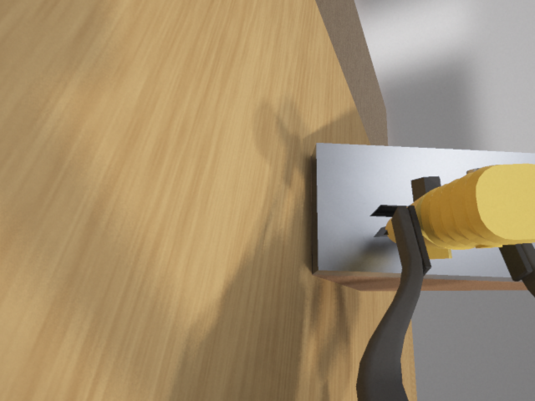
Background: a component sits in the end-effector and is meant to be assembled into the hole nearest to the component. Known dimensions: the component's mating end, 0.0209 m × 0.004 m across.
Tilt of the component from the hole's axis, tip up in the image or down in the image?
up
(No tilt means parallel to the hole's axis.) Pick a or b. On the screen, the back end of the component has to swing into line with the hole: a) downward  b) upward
b
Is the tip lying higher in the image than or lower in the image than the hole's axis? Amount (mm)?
lower, 11 mm
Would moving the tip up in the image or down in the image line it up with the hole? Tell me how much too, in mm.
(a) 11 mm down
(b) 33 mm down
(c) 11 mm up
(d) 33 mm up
c
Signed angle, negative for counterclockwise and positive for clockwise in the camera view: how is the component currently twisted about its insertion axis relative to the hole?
-4°
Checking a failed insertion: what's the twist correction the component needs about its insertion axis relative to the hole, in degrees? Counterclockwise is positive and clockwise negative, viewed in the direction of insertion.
-4°
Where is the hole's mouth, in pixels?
(396, 211)
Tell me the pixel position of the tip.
(396, 231)
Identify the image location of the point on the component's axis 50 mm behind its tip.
(459, 216)
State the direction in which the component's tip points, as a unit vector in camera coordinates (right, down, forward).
[0.00, 0.18, 0.98]
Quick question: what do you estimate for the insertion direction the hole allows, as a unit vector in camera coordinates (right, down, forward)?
[-0.04, 0.32, 0.95]
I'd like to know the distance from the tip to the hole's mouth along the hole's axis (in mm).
5 mm
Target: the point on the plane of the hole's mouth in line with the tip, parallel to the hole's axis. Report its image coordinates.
(391, 234)
